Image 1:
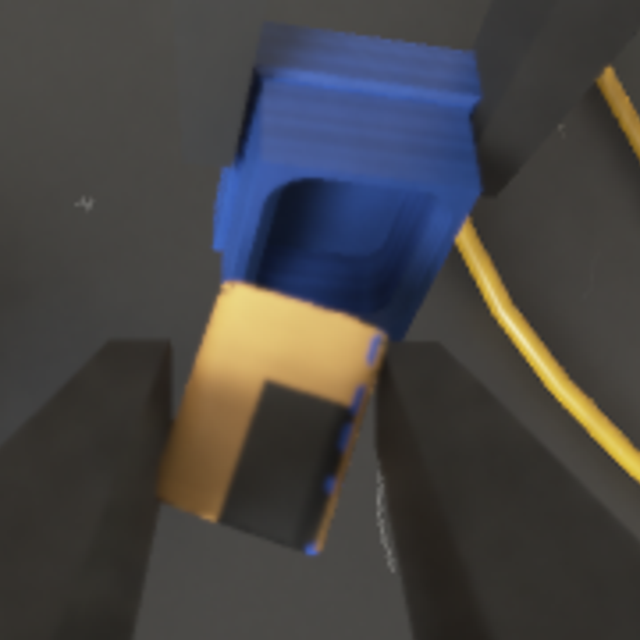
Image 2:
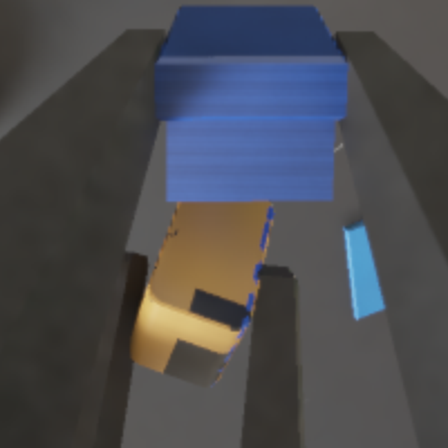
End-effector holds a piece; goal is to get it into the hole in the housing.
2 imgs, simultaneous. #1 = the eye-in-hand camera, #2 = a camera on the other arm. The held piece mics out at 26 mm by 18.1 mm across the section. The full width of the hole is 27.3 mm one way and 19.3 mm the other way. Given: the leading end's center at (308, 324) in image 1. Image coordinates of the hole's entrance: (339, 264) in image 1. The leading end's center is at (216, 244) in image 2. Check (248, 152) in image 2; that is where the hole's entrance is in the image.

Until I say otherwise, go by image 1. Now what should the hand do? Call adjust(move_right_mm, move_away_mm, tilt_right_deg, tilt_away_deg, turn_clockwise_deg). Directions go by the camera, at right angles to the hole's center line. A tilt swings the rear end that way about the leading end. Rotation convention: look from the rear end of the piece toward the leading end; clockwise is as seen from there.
adjust(4.0, 7.6, 20, -24, 10)
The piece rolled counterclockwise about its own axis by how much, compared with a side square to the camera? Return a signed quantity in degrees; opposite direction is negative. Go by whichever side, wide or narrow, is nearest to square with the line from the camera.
5.0
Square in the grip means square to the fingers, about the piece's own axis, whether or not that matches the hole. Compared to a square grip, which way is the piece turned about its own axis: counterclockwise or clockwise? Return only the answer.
counterclockwise
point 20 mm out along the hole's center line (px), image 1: (345, 400)
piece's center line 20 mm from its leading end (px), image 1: (252, 495)
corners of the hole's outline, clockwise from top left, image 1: (285, 185), (443, 205), (383, 329), (248, 314)
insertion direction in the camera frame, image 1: [0.00, -0.79, 0.62]
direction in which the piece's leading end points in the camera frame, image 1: [0.32, -0.92, 0.22]
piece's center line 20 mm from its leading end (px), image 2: (193, 297)
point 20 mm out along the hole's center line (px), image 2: (247, 251)
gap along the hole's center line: 14 mm
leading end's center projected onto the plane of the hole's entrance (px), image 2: (216, 169)
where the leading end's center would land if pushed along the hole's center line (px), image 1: (306, 227)
